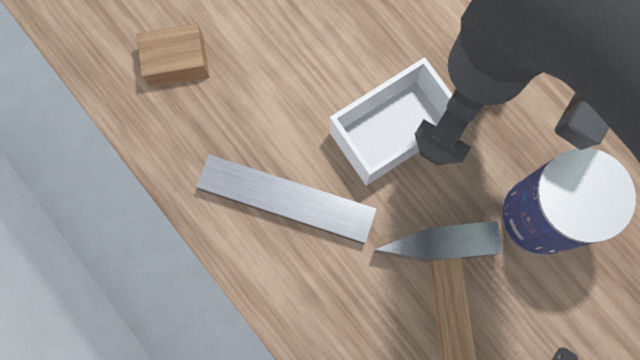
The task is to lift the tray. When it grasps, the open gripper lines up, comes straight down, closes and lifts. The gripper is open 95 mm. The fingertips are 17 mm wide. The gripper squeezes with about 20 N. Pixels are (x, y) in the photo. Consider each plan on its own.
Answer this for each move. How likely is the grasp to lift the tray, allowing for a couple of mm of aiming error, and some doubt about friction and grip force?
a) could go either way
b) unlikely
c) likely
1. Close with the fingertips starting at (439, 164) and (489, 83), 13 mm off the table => b
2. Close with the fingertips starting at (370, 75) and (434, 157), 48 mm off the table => a
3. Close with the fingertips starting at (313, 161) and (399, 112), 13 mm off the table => c
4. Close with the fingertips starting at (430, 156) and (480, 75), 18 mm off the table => b
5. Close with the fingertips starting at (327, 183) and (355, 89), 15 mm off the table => b
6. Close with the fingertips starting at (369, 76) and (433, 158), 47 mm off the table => c
